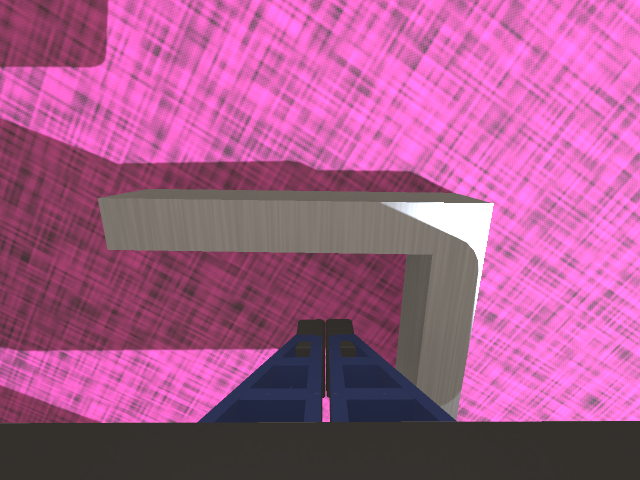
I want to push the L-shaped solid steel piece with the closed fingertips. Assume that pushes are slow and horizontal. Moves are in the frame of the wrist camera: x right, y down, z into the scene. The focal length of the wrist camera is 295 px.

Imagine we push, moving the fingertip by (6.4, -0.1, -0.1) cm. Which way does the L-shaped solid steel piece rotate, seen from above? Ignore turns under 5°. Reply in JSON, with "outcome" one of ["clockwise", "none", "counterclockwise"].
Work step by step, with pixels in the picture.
The push goes from (325, 342) to (496, 340).
In the picture, it goes mostly right.
The center of mass is at (360, 287).
The push's line passes below the center of mass.
Pushing right, below the center of mass, turns it counterclockwise.
Answer: {"outcome": "counterclockwise"}

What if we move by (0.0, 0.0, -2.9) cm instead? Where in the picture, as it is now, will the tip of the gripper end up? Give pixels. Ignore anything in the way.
(327, 377)

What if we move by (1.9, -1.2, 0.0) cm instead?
(376, 310)

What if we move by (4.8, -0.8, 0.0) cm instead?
(452, 321)
